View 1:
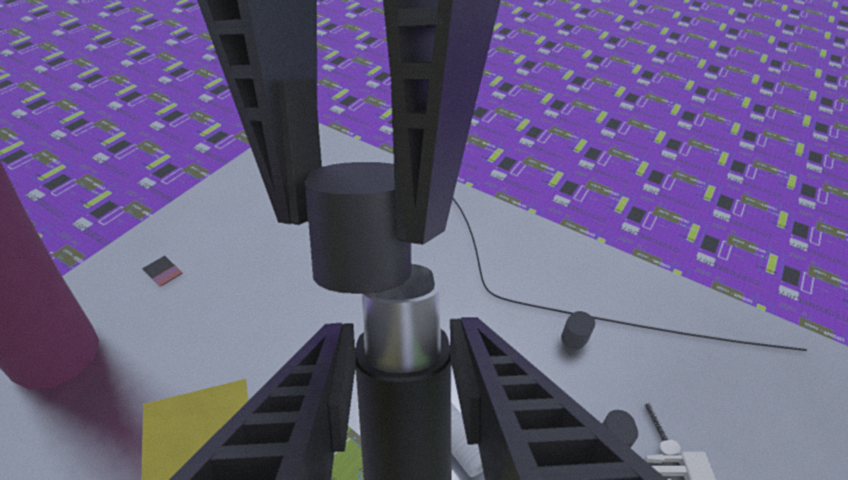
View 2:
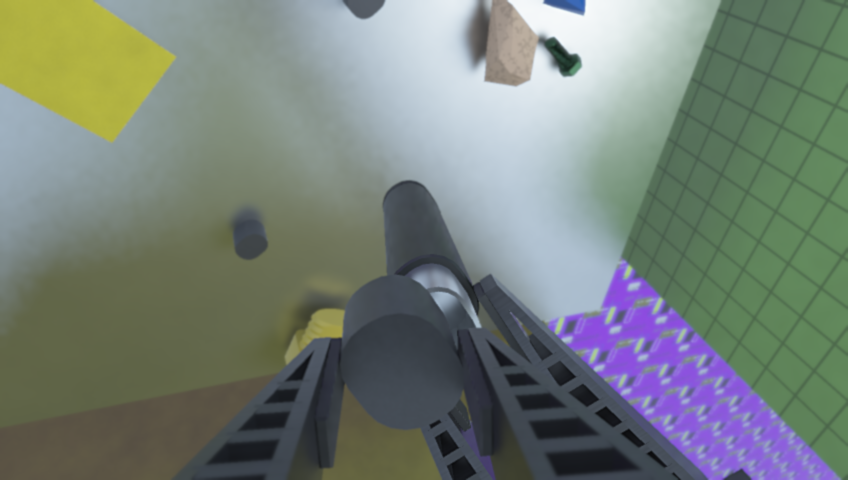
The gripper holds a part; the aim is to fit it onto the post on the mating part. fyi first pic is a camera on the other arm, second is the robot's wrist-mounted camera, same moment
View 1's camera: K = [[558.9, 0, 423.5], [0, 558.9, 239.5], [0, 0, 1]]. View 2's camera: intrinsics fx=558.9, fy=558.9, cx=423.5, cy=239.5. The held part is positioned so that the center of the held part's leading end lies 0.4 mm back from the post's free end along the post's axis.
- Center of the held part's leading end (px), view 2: (397, 326)
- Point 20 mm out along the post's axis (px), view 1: (397, 192)

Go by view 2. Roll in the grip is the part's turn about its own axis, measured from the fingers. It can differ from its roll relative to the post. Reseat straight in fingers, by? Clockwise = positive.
+30°

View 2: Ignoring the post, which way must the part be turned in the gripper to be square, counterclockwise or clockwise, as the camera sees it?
It must be turned clockwise in the gripper.

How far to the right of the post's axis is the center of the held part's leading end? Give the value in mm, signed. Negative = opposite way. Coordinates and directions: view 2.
-10.5

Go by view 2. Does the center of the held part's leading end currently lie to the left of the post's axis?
Yes

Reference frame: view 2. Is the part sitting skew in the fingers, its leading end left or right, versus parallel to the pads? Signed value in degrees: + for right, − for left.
-2
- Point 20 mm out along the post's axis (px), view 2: (452, 370)
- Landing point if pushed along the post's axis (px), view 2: (397, 325)
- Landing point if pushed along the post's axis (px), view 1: (363, 269)

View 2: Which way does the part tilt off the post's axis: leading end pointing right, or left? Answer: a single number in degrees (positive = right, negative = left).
-1
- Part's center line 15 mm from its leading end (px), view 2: (401, 357)

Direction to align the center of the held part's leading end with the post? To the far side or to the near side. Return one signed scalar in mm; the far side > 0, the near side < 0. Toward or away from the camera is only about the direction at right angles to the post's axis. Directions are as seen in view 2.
2.6
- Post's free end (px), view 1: (400, 280)

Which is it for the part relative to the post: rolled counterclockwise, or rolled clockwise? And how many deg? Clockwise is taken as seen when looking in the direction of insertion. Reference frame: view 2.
1° clockwise

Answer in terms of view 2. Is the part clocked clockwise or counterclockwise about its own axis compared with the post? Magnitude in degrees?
1° clockwise
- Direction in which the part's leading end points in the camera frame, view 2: [-0.10, -0.30, 0.95]
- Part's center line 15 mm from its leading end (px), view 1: (360, 206)
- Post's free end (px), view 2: (441, 328)
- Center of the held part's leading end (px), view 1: (363, 267)
